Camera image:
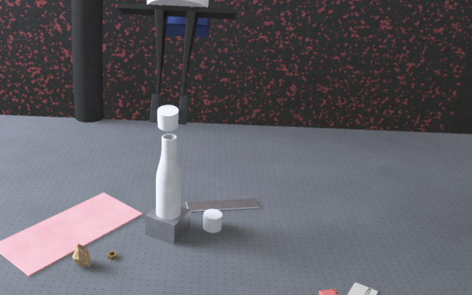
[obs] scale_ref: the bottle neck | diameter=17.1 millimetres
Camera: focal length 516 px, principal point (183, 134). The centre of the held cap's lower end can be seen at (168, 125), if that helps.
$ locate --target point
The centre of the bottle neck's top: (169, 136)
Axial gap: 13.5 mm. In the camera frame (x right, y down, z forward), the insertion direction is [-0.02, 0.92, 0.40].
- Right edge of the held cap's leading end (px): (178, 125)
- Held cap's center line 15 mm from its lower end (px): (168, 114)
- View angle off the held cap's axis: 56°
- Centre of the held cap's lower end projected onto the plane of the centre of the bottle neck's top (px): (168, 136)
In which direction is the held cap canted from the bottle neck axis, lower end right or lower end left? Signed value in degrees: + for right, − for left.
2
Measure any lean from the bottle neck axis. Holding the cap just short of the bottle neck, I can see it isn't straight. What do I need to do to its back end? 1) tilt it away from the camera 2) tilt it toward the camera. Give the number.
1
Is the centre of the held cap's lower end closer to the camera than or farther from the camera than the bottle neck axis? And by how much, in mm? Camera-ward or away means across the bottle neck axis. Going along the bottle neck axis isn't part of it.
Can't tell exactly from this view: somewhere between 2.0 mm closer and 10.0 mm farther. I'd look again from closer, or from another side.
